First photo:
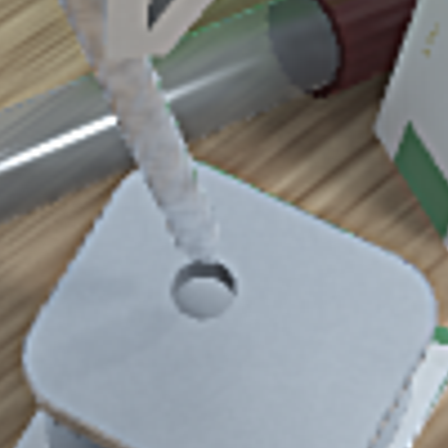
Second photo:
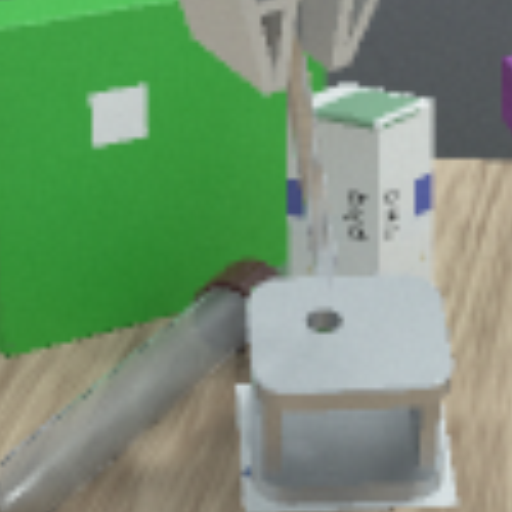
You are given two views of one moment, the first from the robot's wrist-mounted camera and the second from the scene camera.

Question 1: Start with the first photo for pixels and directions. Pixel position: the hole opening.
(203, 289)
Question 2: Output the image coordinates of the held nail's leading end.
(209, 262)
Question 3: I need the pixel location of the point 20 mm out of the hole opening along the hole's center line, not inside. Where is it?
(201, 202)
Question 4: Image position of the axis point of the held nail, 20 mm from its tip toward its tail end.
(167, 169)
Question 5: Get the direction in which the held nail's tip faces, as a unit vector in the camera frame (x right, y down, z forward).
[0.32, 0.28, 0.91]
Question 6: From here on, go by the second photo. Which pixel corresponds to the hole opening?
(323, 321)
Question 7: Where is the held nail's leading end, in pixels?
(328, 287)
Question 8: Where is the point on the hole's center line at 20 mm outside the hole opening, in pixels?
(326, 230)
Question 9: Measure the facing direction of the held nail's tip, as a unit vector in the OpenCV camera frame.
[0.08, 0.65, 0.76]
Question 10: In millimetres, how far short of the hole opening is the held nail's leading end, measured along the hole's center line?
7.6 mm
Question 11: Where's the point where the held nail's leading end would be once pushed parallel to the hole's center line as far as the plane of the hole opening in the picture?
(327, 321)
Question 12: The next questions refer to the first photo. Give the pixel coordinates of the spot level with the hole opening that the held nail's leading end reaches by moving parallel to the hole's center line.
(209, 292)
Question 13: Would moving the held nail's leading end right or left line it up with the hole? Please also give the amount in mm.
0.6 mm left
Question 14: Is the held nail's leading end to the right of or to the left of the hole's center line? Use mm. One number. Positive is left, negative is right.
-0.6
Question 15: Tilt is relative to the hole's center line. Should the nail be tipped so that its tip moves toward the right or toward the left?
Its tip should move toward the left.
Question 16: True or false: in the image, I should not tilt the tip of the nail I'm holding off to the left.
False
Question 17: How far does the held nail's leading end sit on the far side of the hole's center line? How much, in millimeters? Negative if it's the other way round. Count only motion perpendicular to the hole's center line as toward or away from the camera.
-0.3
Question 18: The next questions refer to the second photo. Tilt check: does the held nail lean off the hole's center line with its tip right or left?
right
